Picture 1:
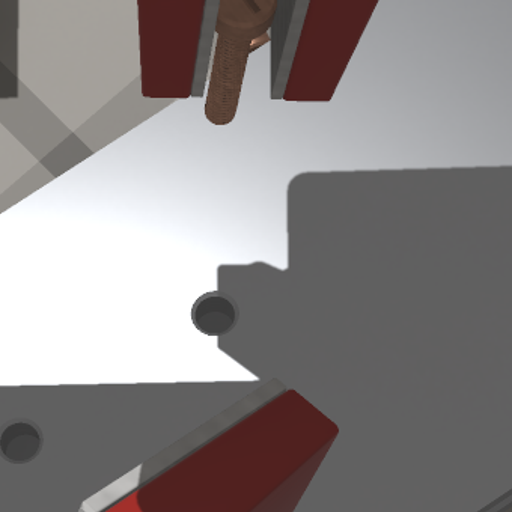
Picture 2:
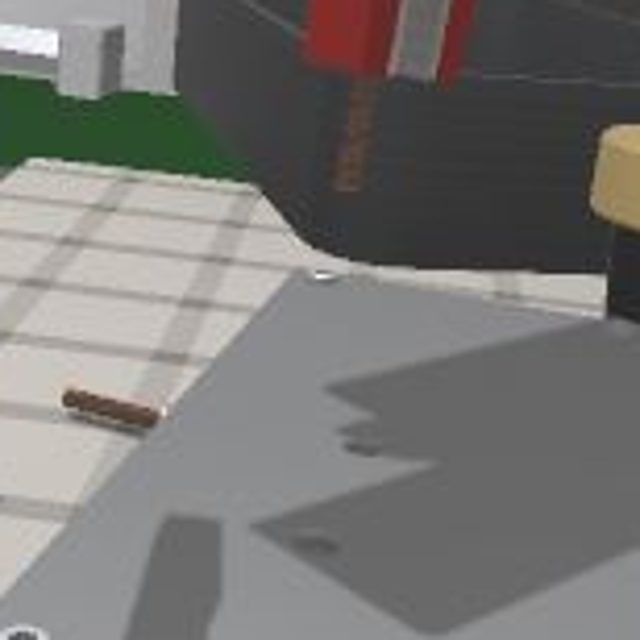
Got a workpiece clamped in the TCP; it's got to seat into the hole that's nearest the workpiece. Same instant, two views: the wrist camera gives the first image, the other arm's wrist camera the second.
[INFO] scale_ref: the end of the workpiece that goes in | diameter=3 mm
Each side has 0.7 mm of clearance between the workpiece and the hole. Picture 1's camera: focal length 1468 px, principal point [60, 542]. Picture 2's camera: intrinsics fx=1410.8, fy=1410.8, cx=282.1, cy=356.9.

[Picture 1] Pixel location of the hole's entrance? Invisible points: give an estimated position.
[214, 313]
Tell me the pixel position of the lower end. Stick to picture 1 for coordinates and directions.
[219, 111]
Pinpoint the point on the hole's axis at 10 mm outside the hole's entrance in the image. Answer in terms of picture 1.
[214, 277]
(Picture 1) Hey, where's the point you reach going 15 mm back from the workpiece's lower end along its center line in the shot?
[238, 19]
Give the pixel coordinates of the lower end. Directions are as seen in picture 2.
[346, 188]
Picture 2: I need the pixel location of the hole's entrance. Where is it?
[363, 446]
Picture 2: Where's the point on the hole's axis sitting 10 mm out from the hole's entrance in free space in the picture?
[374, 367]
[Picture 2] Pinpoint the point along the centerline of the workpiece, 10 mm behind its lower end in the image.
[362, 102]
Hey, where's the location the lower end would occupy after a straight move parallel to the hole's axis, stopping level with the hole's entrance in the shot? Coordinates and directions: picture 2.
[317, 421]
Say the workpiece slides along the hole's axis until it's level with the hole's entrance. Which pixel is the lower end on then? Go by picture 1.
[219, 242]
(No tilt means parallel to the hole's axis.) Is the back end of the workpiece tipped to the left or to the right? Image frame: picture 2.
right
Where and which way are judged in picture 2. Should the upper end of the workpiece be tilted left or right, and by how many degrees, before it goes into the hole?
Left, 4 degrees
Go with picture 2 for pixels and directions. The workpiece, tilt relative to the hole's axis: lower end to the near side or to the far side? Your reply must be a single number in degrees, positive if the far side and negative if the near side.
-4
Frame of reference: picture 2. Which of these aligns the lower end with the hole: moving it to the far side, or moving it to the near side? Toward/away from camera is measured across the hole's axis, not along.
near side
